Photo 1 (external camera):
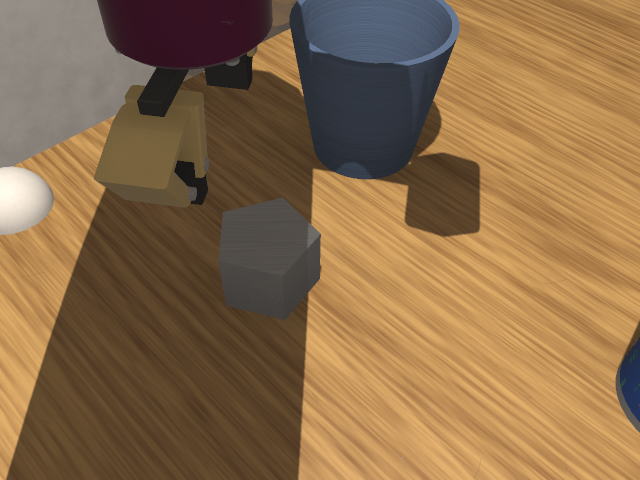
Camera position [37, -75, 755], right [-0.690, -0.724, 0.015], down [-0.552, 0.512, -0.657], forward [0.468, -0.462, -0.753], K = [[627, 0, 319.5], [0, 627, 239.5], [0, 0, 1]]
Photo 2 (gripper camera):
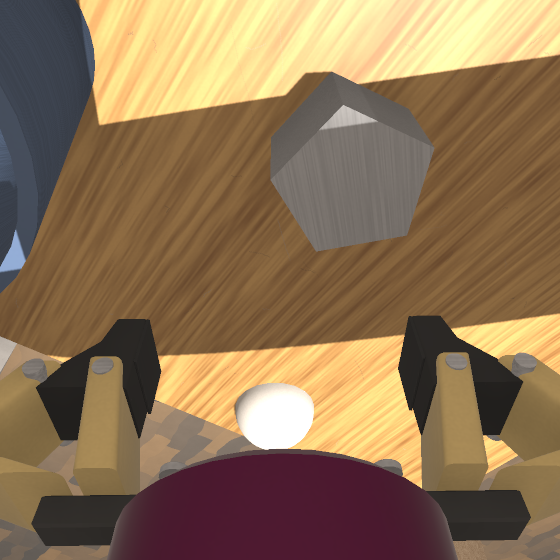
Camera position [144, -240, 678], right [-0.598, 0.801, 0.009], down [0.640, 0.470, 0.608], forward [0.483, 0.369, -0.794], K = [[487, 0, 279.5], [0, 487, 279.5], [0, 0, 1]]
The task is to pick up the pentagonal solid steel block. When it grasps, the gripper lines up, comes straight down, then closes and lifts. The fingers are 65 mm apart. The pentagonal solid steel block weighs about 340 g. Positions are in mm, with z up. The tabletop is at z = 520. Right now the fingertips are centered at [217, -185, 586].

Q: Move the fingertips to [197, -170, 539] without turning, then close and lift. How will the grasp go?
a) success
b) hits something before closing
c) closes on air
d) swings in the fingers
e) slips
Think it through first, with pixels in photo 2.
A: Open fingertips: [251, 230] and [447, 228]
Their height above the table: 19 mm
Way in: clear.
The fingers overlap it by 13 mm from their tips.
Width at the pads: 32 mm
Once gripped, the pads press on it about 20° from head-on.
Weight: about 340 g
Center of mass: [347, 164], 17 mm horizontally from the middle of where it's gripped
The pads can hold that.
Answer: a
